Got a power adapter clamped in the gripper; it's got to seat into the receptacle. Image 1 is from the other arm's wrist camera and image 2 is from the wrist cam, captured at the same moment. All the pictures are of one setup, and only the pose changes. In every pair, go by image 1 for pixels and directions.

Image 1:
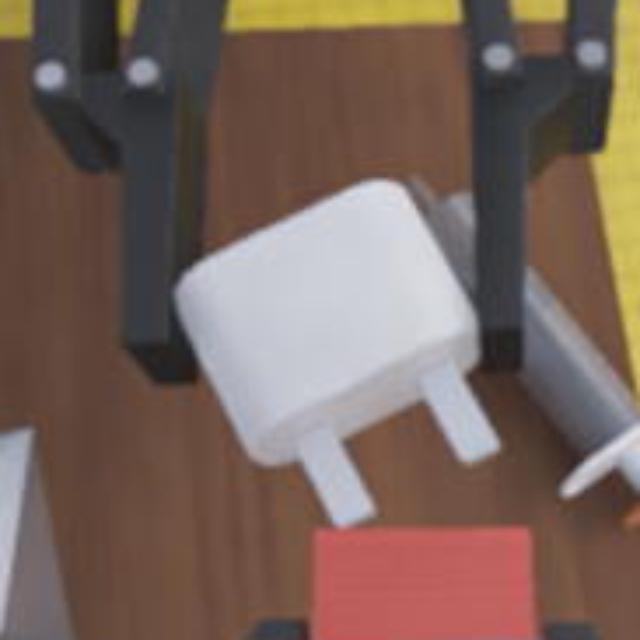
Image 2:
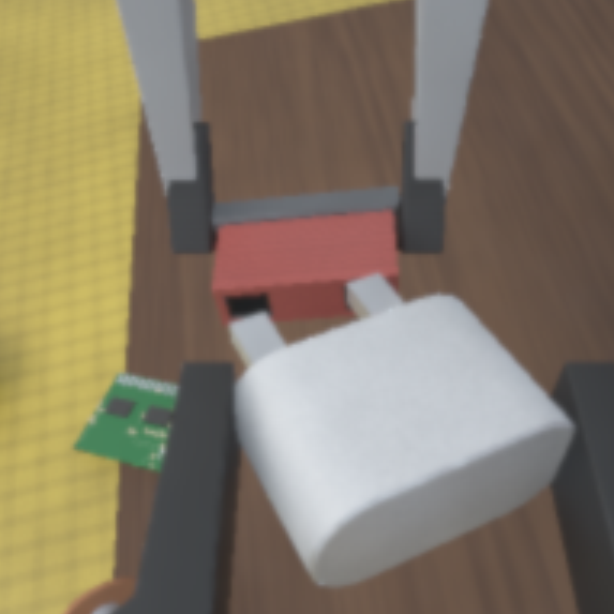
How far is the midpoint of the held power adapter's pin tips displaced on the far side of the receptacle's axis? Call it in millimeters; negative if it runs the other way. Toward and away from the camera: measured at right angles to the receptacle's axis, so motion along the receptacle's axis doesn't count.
-5.5
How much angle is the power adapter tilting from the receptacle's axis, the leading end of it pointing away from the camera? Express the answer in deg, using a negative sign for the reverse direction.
0
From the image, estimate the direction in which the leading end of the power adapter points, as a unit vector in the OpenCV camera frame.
[0.47, 0.86, -0.18]
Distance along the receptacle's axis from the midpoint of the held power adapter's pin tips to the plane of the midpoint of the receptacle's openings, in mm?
6.3 mm

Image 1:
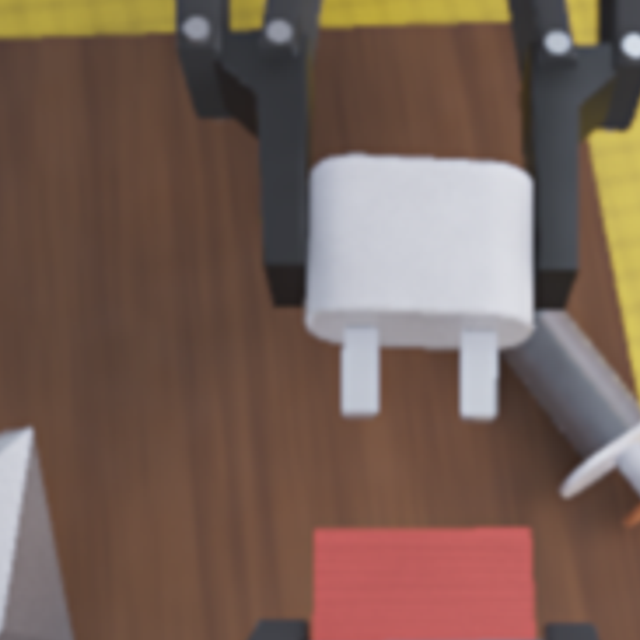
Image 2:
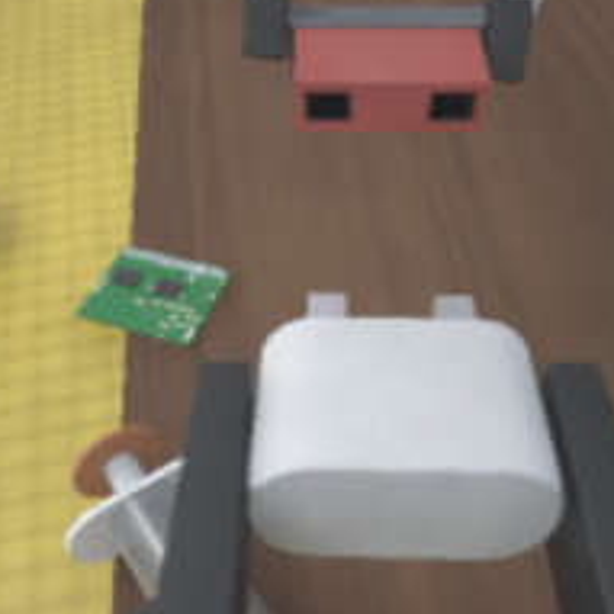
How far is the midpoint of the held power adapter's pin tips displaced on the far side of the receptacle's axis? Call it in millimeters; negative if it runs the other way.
20.1
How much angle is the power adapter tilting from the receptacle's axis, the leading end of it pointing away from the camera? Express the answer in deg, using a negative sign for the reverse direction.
7
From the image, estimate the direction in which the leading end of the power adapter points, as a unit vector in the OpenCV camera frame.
[0.00, 0.99, -0.13]
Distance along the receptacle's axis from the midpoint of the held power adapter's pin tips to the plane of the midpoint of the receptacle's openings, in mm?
28.1 mm

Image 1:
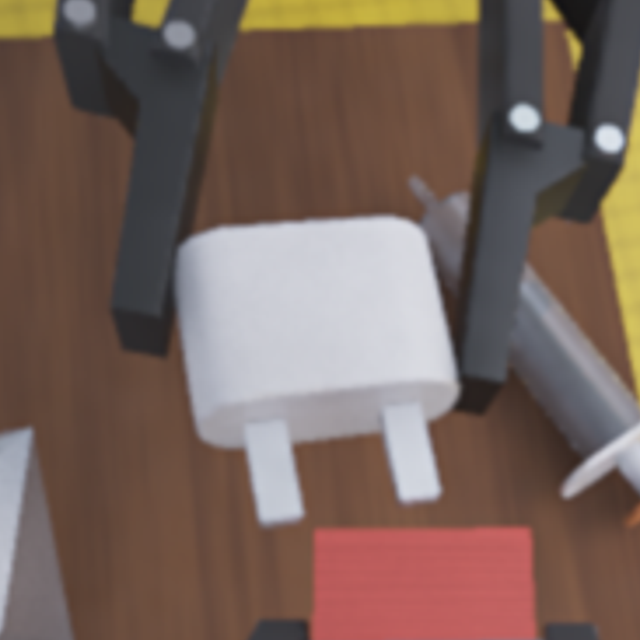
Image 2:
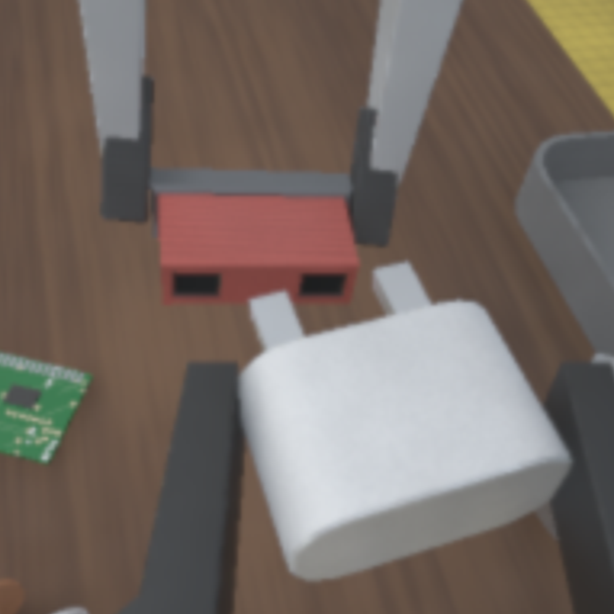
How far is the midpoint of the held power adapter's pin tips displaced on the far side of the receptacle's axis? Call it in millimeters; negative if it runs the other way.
-2.9
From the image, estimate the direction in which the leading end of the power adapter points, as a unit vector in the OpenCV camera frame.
[0.22, 0.95, -0.24]
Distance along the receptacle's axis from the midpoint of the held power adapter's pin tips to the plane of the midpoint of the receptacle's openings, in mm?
3.3 mm

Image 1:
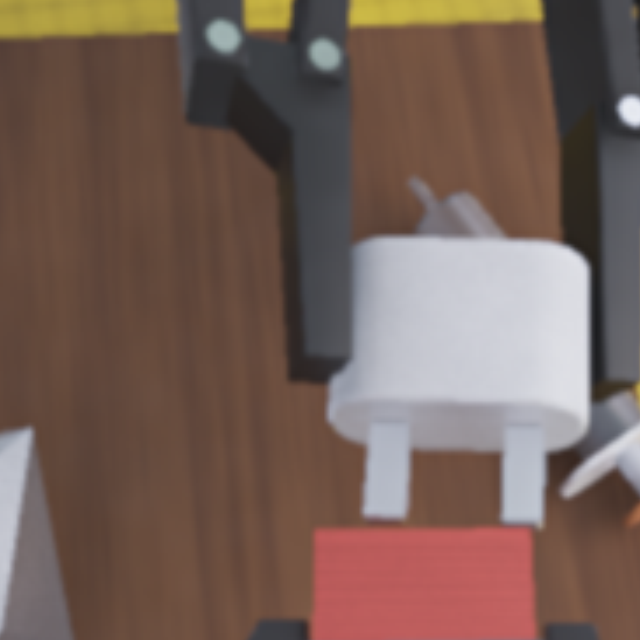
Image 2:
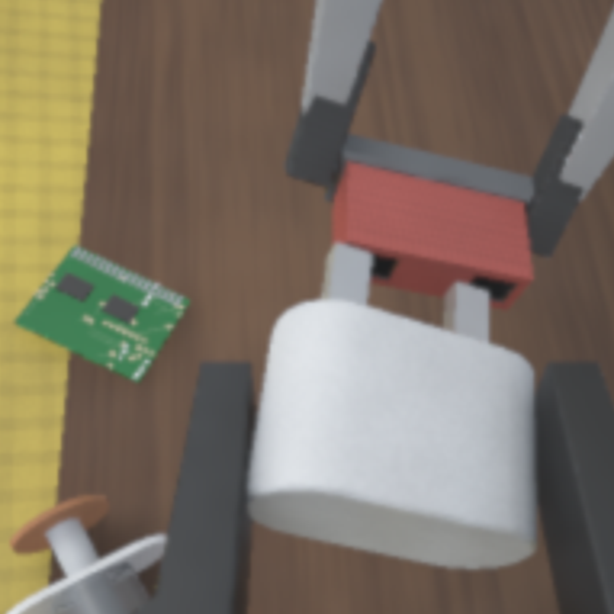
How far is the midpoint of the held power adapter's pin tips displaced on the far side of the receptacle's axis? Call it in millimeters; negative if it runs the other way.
-1.8
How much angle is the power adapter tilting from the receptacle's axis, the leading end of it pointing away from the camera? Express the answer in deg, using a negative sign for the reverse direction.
-3
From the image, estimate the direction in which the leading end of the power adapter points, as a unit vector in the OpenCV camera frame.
[-0.03, 0.95, -0.30]
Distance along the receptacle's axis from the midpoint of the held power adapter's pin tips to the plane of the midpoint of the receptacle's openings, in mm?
1.6 mm

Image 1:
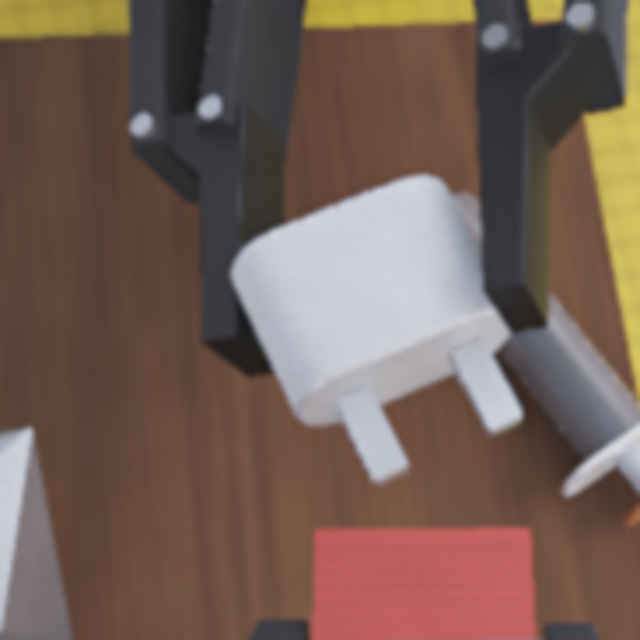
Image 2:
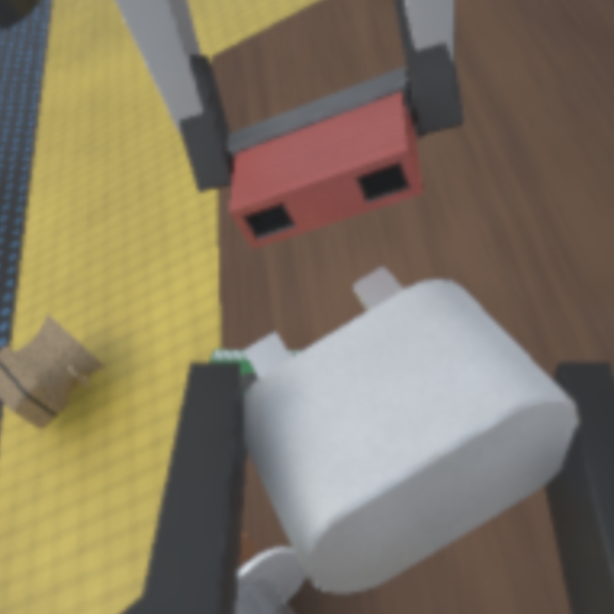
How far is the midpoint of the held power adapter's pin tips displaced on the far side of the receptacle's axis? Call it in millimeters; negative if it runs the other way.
9.4
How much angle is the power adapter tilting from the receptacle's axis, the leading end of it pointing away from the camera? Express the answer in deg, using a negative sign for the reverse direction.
1
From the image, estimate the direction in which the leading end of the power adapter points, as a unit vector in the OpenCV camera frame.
[0.44, 0.88, -0.19]
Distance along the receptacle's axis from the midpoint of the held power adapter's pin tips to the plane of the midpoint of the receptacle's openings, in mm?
17.5 mm
